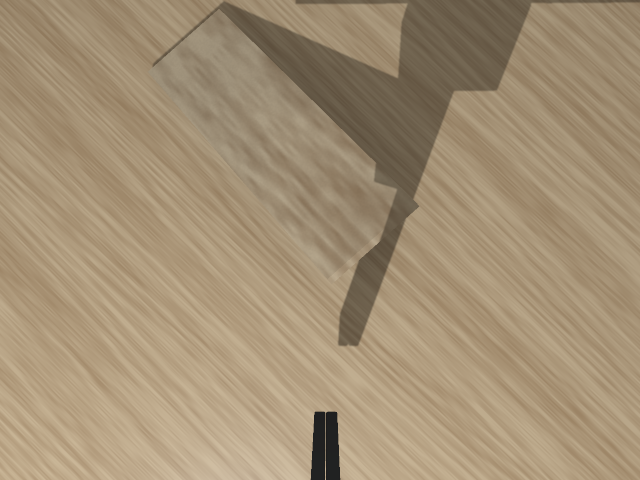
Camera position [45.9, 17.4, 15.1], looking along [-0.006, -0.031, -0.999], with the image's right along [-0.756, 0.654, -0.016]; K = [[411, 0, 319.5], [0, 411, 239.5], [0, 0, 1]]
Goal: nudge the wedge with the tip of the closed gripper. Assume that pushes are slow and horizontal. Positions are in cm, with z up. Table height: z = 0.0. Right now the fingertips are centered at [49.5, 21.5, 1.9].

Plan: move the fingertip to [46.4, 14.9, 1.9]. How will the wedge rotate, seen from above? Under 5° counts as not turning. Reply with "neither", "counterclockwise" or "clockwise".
neither
